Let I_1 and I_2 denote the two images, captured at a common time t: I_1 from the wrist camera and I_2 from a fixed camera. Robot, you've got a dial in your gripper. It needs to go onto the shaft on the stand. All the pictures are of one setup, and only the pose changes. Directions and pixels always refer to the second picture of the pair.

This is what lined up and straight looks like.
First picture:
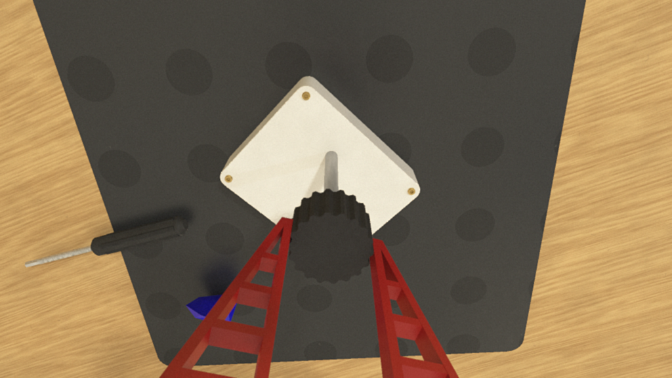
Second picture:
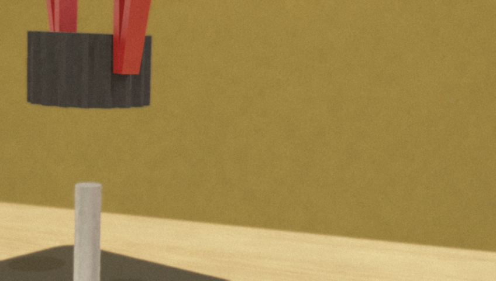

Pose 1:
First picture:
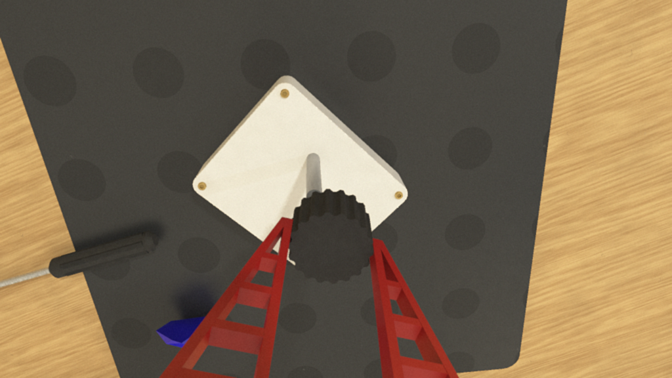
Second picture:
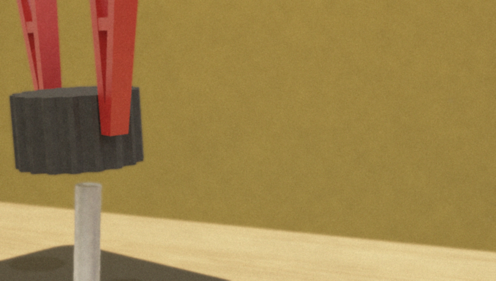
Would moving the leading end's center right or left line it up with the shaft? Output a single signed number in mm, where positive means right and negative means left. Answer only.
2

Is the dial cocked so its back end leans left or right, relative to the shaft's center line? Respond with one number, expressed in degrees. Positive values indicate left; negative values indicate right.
5

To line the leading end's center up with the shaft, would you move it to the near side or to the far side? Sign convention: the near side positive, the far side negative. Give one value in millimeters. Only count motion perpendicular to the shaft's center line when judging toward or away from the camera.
-11

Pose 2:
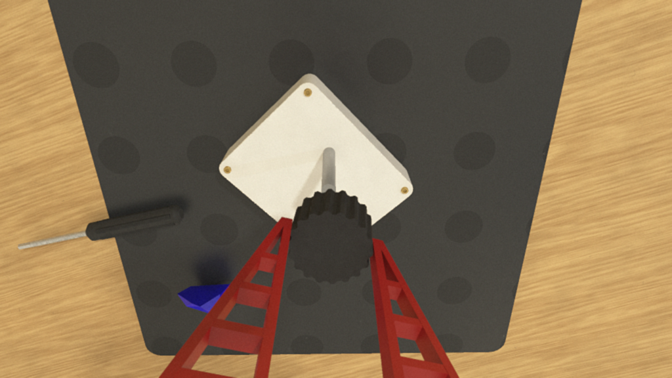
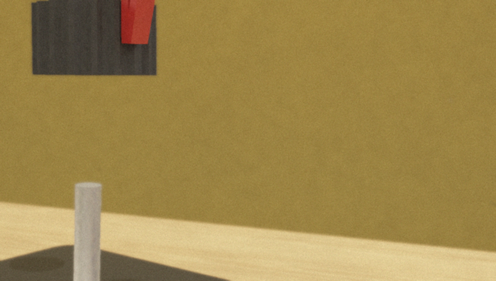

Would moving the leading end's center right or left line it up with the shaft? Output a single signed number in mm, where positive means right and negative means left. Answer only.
-1

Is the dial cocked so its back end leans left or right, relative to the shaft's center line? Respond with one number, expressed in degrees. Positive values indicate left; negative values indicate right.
1

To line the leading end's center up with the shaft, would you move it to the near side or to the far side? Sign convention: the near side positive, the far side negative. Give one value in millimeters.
-1

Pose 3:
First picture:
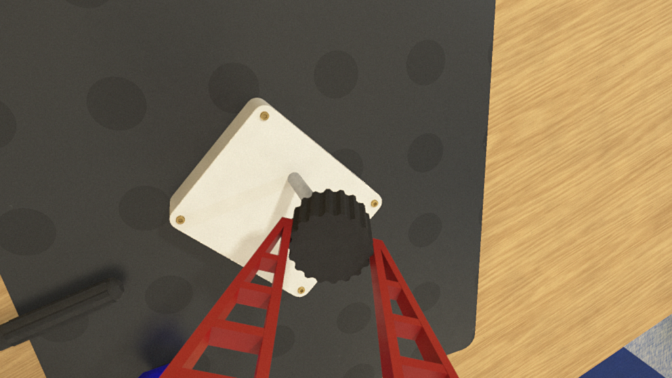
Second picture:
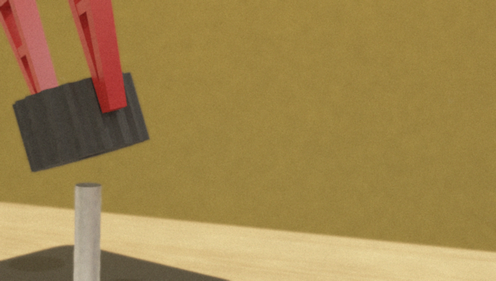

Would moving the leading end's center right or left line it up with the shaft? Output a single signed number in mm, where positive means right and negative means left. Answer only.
-1

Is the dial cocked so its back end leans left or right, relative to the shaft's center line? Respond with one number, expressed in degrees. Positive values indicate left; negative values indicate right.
17

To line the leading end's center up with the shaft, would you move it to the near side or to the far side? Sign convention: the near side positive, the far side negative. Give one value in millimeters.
-2
